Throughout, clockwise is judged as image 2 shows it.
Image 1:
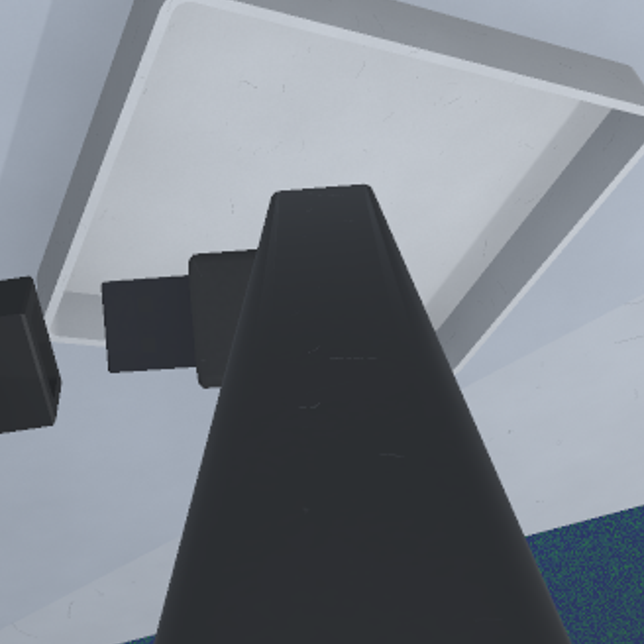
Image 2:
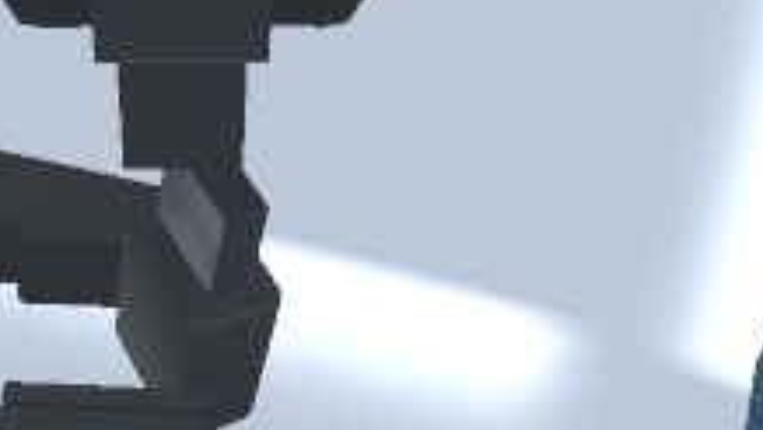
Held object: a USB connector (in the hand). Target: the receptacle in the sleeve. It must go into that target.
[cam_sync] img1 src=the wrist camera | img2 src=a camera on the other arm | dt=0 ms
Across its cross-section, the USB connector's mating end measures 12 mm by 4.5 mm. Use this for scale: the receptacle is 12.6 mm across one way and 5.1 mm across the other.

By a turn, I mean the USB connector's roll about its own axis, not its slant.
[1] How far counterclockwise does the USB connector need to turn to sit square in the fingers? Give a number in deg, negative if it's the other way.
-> -27.2
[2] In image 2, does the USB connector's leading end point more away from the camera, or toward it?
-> Toward
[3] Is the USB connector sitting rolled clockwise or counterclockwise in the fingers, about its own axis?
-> Counterclockwise
